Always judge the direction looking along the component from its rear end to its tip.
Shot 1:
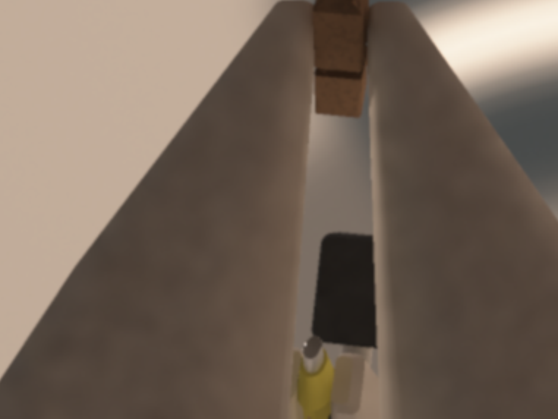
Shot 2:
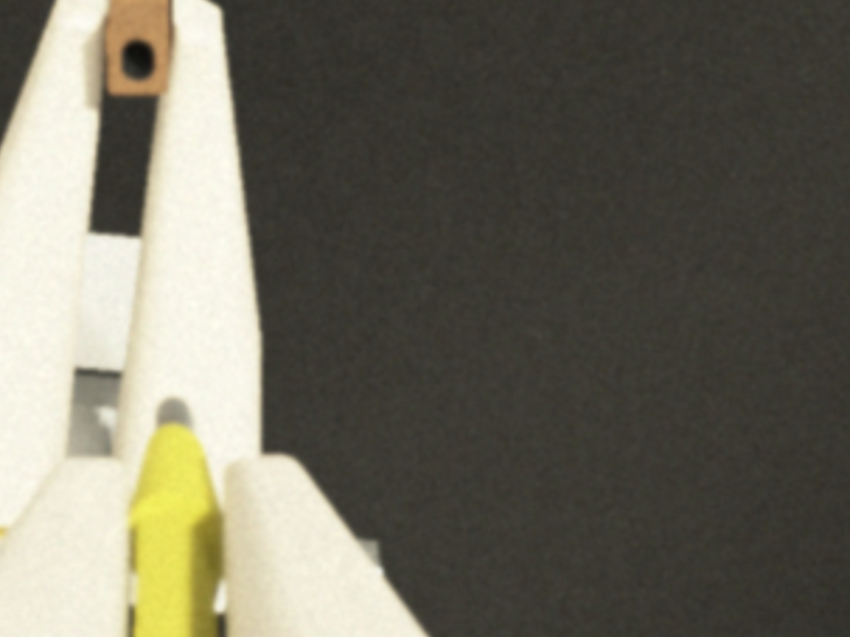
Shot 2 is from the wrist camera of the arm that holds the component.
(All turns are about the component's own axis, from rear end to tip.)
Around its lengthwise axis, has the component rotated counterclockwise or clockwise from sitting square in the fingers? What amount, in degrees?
22° counterclockwise
